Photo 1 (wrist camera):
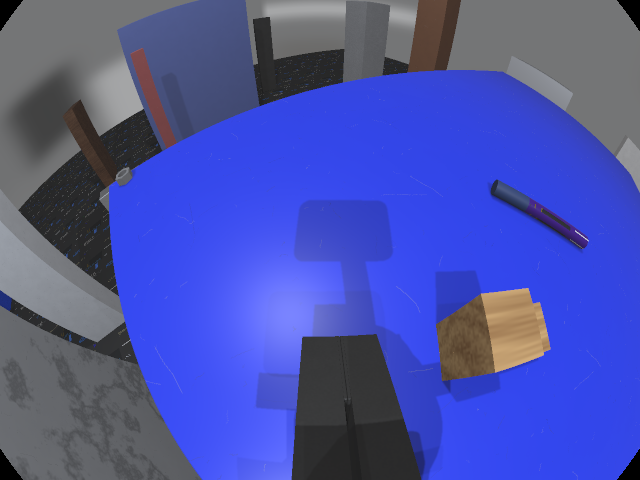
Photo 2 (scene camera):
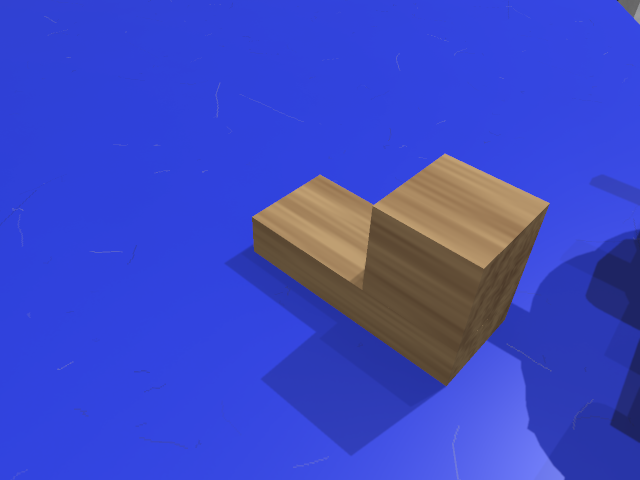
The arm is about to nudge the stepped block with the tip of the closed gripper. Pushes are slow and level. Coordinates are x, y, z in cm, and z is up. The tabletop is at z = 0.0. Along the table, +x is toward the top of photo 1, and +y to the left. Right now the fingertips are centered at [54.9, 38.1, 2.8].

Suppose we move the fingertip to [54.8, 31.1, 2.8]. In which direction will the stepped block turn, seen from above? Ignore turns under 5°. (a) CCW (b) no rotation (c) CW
b

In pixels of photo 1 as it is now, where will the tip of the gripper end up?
[479, 340]

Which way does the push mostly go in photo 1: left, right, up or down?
right

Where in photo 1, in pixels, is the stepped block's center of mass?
[497, 338]
